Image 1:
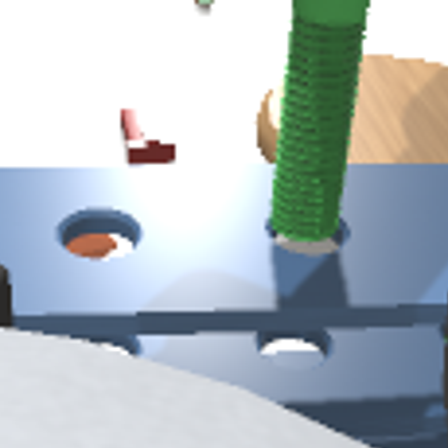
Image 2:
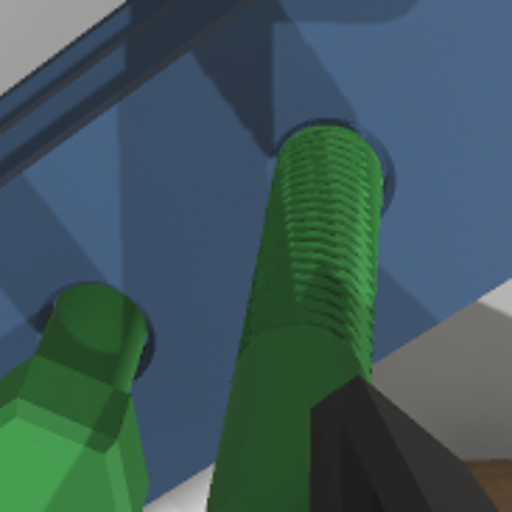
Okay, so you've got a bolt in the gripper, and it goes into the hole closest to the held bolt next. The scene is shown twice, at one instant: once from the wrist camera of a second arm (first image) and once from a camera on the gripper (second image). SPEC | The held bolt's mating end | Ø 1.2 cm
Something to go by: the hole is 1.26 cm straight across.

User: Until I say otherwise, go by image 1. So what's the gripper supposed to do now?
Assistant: Shift the bolt 0.8 mm to the right and 1.7 mm away from the viewer. Then guide it straight in.
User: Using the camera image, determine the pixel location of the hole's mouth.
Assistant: (307, 229)
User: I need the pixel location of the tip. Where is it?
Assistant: (303, 223)
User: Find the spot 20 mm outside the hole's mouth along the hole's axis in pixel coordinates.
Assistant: (320, 127)
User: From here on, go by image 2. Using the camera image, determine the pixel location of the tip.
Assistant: (329, 171)
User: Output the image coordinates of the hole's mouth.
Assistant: (330, 177)
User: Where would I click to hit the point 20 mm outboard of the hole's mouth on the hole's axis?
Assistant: (318, 272)
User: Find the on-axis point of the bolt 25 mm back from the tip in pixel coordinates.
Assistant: (312, 295)
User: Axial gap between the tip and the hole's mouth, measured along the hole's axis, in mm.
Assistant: 2.2 mm
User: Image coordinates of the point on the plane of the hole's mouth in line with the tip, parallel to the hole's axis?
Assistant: (330, 162)
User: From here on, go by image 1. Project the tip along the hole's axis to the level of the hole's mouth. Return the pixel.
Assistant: (302, 234)
